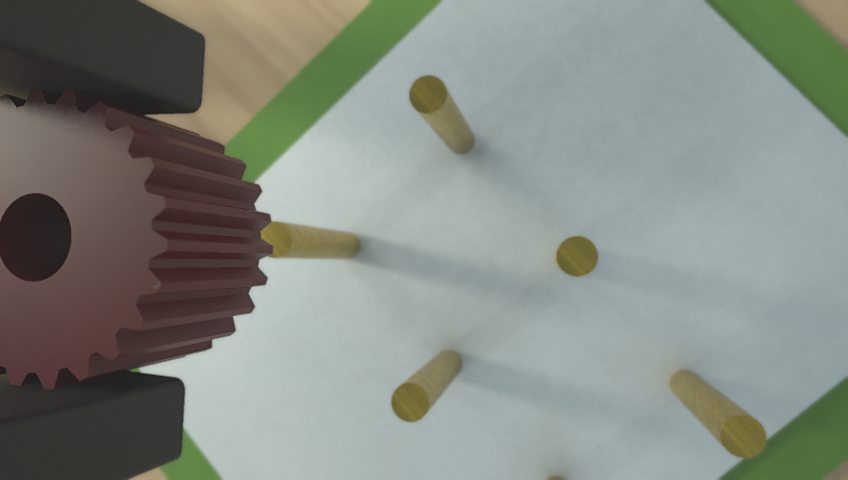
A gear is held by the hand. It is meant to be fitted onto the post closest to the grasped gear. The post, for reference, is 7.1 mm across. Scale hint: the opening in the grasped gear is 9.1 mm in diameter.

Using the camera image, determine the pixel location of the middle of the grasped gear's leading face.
(168, 243)
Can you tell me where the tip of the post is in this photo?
(274, 239)
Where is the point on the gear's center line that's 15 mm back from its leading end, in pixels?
(87, 239)
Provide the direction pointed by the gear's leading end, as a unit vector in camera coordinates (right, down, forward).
[0.23, 0.03, 0.97]
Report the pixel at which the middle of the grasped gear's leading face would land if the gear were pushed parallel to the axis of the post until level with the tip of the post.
(276, 249)
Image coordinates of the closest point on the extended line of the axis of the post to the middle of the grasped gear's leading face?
(166, 230)
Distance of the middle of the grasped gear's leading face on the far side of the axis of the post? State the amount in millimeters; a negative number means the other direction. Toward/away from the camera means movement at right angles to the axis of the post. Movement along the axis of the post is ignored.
0
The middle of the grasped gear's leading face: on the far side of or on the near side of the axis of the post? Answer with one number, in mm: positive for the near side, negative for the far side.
0
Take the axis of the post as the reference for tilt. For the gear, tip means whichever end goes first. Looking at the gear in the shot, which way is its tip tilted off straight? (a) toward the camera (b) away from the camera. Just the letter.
a
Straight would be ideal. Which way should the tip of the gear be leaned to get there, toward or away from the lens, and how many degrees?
Away from the lens, 2.4°
